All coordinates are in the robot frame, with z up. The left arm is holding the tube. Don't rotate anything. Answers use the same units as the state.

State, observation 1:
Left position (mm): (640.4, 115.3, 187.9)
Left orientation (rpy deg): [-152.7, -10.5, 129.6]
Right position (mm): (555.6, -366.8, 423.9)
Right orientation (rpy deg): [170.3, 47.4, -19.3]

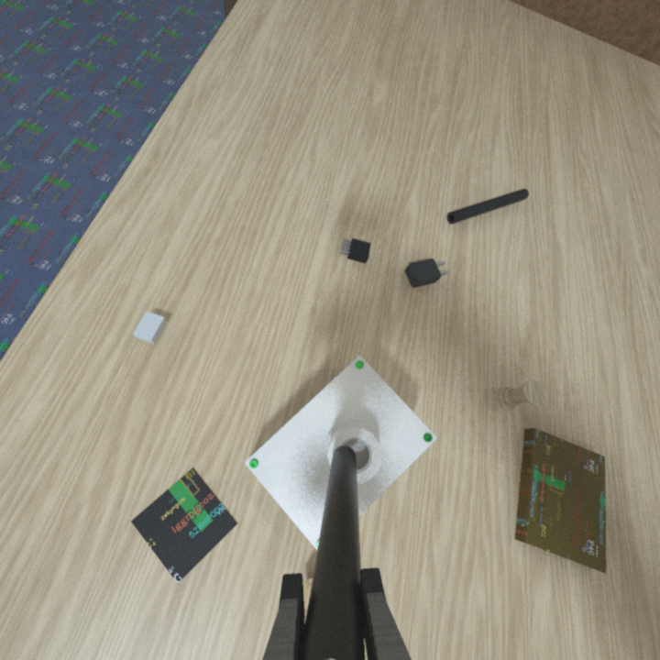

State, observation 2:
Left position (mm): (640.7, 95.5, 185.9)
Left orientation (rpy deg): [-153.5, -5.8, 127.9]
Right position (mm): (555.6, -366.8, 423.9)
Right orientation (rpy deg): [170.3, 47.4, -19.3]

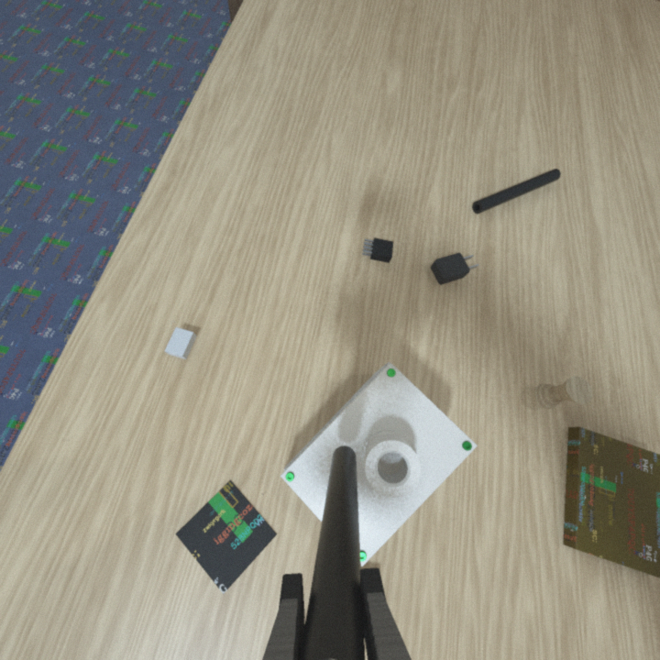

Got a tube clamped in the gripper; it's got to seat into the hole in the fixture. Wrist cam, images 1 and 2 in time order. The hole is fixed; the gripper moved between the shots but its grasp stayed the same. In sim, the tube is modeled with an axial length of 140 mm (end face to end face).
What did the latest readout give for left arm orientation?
[-153.5, -5.8, 127.9]
